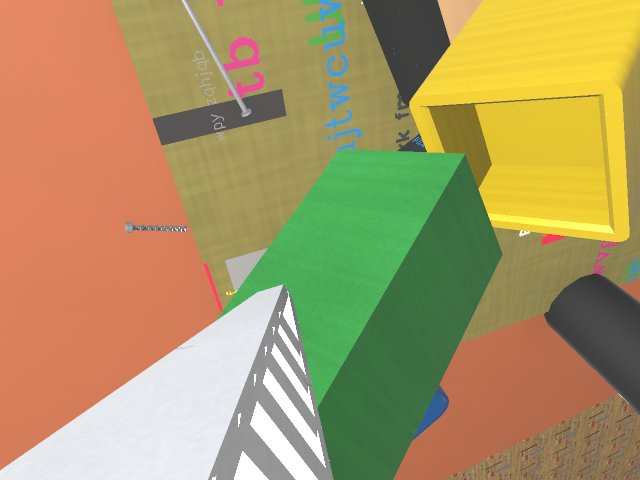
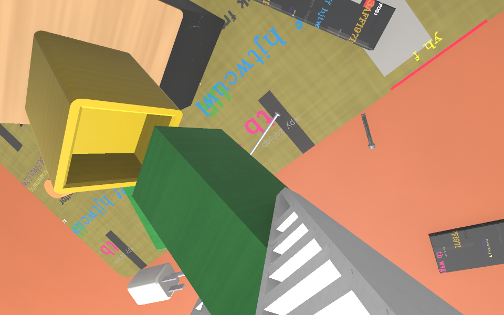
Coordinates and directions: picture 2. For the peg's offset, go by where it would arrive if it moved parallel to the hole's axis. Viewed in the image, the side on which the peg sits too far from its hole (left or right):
Right
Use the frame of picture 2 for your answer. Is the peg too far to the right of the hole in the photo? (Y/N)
Y
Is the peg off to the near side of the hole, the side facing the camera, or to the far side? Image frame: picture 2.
far
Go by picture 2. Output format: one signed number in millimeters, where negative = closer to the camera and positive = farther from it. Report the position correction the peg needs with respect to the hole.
-10.2
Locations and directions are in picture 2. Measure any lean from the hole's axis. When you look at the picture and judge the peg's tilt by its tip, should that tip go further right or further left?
The tip should go further right.
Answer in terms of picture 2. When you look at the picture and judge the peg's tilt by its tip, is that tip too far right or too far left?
The tip is too far left.
